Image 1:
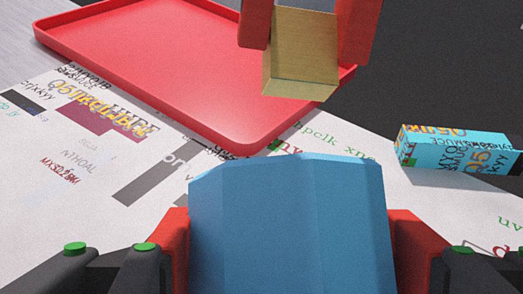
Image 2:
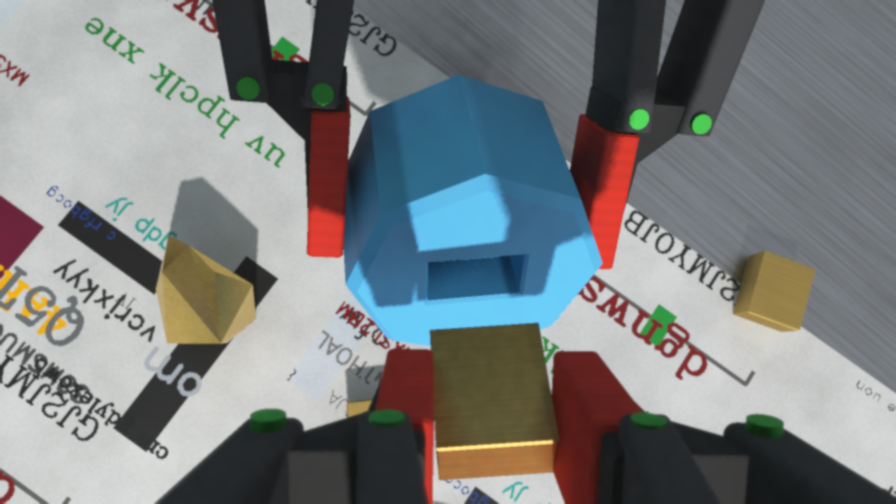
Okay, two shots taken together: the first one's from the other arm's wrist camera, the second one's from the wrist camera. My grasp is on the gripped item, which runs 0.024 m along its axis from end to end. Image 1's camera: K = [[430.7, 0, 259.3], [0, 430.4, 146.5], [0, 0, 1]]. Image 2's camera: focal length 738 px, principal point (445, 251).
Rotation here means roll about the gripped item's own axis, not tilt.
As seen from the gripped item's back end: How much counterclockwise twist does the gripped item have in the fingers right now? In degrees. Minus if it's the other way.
3.5
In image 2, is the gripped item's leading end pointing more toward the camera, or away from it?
Away
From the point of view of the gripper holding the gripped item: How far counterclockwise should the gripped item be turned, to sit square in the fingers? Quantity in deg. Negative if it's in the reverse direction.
-3.5
